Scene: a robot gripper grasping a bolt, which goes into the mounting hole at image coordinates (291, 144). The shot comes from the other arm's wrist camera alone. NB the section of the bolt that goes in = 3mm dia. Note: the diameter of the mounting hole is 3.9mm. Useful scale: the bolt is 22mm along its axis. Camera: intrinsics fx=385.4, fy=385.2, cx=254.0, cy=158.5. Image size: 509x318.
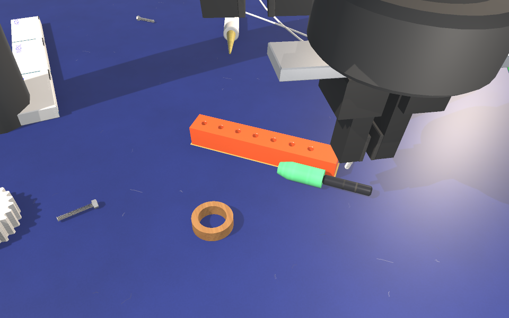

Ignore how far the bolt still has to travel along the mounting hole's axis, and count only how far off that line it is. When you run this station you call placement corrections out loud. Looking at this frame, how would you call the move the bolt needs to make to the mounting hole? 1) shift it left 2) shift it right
1
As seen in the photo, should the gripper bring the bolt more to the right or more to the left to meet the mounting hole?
It should bring it more to the left.
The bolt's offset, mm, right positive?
34.9 mm
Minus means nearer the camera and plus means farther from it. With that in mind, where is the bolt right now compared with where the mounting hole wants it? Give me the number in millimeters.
-24.6 mm
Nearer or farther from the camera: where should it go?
farther
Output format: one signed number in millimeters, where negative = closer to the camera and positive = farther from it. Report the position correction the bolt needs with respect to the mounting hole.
24.6
